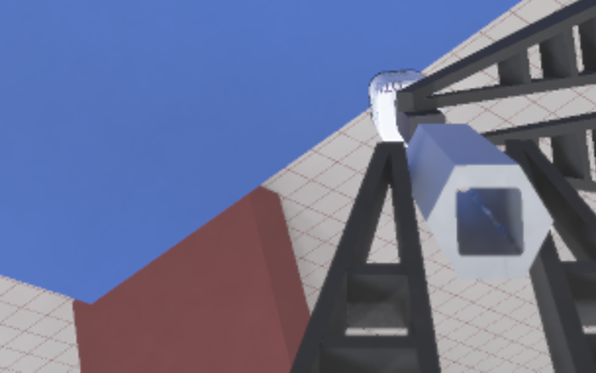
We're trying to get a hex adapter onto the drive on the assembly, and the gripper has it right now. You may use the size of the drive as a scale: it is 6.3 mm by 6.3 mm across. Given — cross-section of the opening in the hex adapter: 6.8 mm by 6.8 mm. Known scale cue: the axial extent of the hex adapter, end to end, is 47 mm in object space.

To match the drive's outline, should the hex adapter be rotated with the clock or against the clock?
against
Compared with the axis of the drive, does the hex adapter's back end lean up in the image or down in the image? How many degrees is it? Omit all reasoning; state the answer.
0 degrees
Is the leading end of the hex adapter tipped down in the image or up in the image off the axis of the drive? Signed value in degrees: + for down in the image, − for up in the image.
0
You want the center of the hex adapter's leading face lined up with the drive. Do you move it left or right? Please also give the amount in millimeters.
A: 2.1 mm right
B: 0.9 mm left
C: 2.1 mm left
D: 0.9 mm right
A
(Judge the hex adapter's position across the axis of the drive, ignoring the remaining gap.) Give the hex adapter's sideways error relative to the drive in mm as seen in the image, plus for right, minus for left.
-2.1 mm
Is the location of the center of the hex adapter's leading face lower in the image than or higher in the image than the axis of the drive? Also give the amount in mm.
Higher, 0.5 mm
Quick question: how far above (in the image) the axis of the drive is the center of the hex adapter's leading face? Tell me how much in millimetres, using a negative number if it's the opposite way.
0.5
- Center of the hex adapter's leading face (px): [444, 165]
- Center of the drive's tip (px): [428, 134]
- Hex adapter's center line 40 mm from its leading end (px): [480, 210]
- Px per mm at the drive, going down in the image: 6.0
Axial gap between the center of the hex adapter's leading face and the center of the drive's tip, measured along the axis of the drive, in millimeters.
Hard to tell when looking along the axis: probably 39 to 64 mm. A look from the side would help.
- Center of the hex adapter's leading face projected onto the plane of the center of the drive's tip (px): [416, 131]
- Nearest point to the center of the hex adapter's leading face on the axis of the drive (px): [460, 169]
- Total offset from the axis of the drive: 2.2 mm
